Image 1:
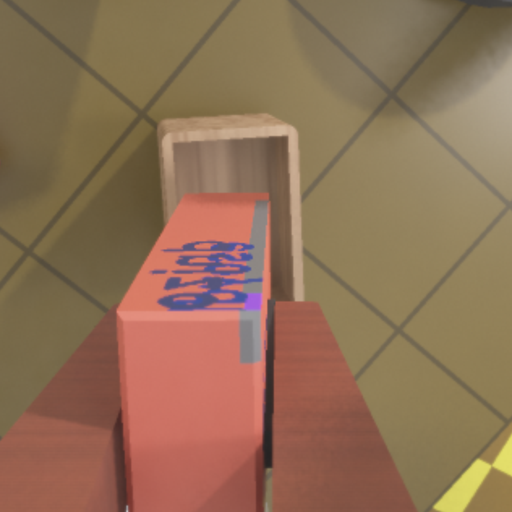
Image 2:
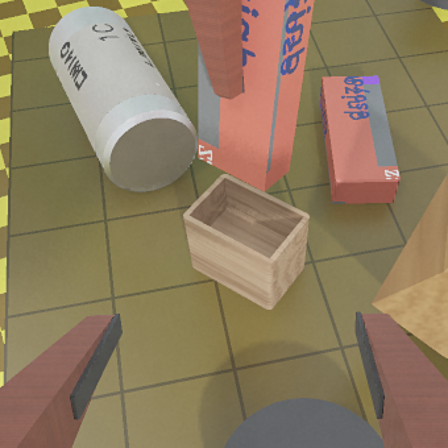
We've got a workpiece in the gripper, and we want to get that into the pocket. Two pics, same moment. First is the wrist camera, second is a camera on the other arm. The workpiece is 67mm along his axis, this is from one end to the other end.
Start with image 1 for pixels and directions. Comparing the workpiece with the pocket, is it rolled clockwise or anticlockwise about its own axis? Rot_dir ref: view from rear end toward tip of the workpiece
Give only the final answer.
Clockwise
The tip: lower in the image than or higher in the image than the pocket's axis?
Lower
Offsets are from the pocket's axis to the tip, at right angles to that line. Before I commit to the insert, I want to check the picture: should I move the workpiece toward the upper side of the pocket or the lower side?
Move it toward the upper side in the picture.
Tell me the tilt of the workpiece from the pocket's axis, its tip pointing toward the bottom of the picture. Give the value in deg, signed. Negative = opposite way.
-1
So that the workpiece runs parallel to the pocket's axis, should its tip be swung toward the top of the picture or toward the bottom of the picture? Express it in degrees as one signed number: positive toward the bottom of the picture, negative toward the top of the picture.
1
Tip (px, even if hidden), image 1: (229, 267)
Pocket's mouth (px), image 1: (235, 227)
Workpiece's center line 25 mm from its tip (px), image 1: (219, 311)
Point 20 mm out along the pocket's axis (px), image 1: (249, 250)
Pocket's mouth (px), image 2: (246, 215)
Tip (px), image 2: (243, 166)
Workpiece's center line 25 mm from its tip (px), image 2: (248, 94)
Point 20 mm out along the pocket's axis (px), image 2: (244, 174)
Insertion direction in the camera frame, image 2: [0.00, 0.54, 0.84]
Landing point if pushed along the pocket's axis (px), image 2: (245, 206)
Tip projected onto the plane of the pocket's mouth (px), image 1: (218, 243)
